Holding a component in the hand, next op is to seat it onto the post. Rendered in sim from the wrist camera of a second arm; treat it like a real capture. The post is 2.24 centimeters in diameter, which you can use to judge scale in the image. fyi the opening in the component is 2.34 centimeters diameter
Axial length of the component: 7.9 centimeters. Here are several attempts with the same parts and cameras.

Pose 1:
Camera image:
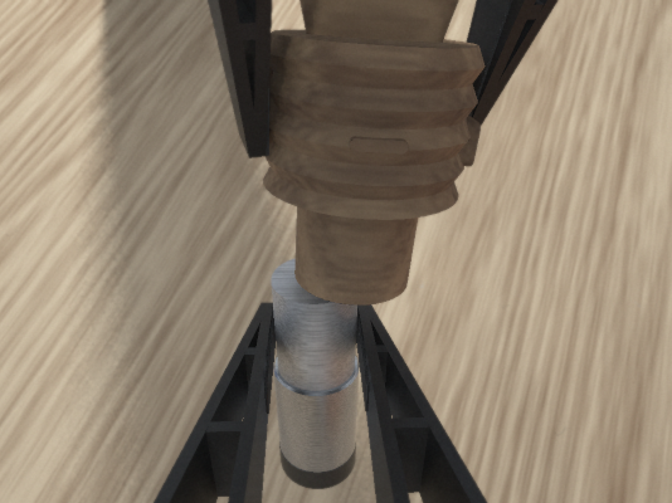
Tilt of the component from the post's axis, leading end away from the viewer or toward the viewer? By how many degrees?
6 deg toward

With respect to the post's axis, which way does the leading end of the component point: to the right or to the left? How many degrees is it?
4 deg left

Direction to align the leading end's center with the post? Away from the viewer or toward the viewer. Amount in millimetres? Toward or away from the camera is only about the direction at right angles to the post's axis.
2.0 mm away

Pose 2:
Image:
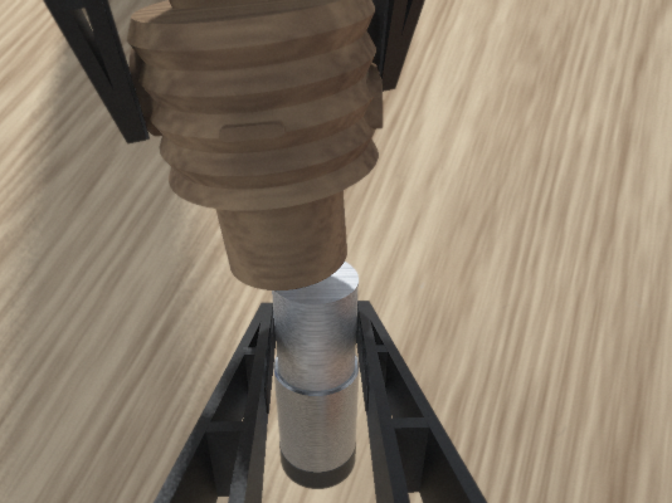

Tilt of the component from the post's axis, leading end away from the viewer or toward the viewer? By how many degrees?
1 deg away

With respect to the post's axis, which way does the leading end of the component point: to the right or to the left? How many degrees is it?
5 deg right

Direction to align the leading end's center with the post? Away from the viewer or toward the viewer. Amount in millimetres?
4.1 mm away

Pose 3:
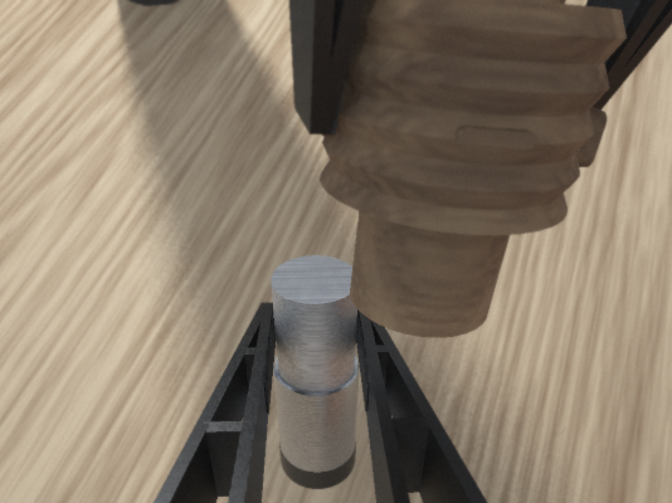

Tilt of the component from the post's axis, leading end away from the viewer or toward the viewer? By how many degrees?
6 deg toward

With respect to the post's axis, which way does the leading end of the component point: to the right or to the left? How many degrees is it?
4 deg left

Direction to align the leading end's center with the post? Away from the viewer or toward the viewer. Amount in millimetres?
21.8 mm away
